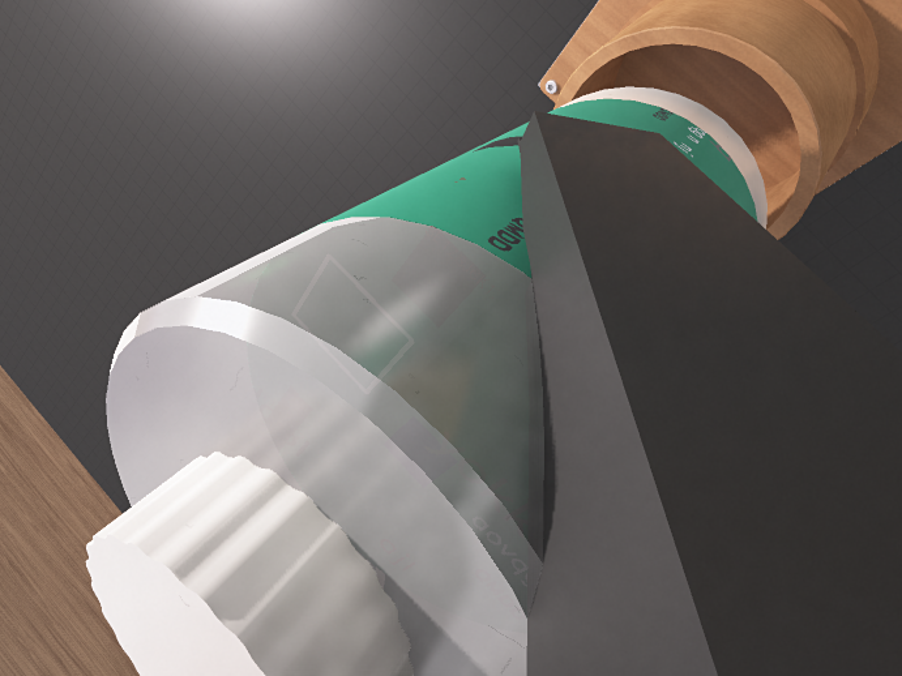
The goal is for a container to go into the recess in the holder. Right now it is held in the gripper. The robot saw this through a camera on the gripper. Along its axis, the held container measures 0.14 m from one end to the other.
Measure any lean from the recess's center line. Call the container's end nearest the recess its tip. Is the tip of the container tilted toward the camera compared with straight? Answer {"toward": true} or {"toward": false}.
{"toward": false}
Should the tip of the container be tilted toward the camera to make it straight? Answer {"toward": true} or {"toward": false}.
{"toward": true}
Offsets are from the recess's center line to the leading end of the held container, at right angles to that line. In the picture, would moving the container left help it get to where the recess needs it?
Yes
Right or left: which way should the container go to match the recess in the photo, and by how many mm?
Left, 0.7 mm
